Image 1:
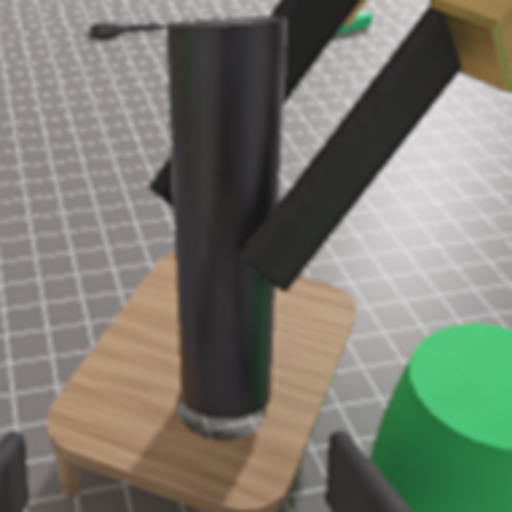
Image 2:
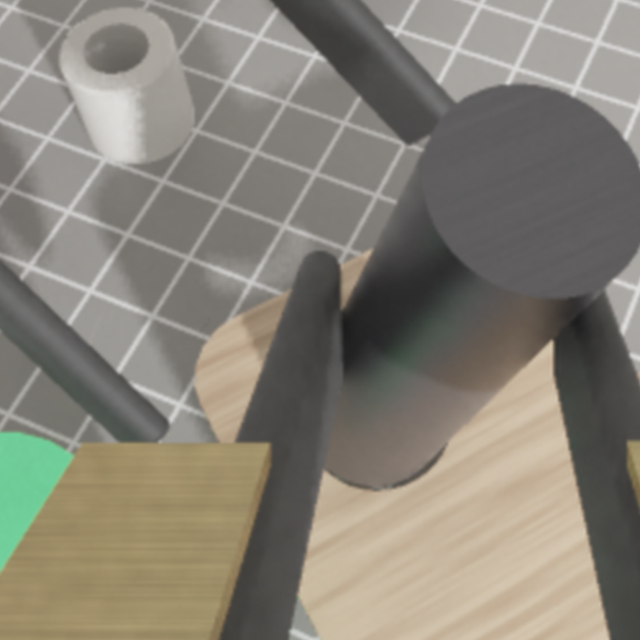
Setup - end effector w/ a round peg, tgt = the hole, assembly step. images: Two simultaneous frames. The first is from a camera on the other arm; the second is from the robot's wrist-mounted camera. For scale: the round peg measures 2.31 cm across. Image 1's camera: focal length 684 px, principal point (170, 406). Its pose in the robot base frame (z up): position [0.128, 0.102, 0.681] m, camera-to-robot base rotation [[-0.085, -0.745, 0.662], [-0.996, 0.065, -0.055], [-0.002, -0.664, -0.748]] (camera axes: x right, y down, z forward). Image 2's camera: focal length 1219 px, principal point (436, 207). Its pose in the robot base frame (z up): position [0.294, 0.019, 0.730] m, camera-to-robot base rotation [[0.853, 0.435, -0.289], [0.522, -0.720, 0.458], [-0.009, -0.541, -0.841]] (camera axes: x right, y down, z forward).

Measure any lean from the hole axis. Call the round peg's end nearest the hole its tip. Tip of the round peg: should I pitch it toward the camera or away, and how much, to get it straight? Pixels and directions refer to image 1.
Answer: Away, 16°

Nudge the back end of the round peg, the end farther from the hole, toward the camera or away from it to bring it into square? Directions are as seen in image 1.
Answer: Toward the camera

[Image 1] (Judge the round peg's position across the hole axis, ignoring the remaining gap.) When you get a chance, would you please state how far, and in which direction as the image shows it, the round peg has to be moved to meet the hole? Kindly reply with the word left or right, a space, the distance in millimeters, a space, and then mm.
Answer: left 1 mm

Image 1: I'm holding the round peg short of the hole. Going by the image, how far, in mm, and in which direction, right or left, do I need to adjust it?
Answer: 1 mm, left

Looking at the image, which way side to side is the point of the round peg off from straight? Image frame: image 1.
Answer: Right

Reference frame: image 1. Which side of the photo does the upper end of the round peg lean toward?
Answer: The left.
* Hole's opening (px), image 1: (221, 405)
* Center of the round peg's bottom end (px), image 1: (225, 394)
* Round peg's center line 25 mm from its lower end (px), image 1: (225, 304)
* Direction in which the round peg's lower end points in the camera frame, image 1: [0.04, 0.84, 0.53]
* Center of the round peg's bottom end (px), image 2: (372, 412)
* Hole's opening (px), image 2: (379, 419)
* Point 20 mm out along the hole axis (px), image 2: (372, 365)
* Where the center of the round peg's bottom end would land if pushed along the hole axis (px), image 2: (374, 423)
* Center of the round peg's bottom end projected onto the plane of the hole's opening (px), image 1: (224, 406)
